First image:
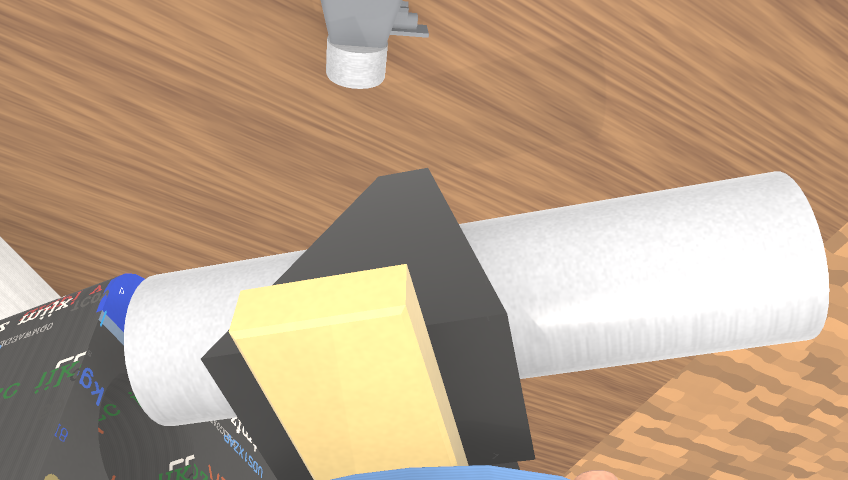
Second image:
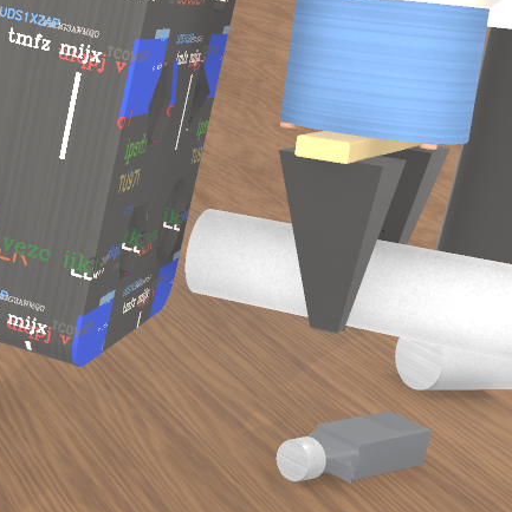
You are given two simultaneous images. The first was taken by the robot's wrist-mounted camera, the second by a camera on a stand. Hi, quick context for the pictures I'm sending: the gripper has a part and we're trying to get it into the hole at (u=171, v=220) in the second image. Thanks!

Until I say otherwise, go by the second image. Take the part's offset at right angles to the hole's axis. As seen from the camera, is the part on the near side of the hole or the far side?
far
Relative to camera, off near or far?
Far
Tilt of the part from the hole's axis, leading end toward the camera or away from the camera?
away
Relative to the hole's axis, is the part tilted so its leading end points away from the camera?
yes
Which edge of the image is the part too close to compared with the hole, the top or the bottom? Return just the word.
bottom
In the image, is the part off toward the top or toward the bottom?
Bottom
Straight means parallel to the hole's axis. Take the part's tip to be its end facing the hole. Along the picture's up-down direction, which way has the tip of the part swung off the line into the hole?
Downward
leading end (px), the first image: (167, 349)
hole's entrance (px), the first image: (150, 442)
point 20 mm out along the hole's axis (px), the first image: (244, 411)
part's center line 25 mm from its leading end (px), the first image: (293, 330)
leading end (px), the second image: (203, 250)
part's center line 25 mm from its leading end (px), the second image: (274, 265)
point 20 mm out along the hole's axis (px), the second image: (230, 236)
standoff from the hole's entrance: 9.6 mm
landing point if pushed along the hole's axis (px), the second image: (175, 243)
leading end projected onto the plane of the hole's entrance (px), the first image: (123, 364)
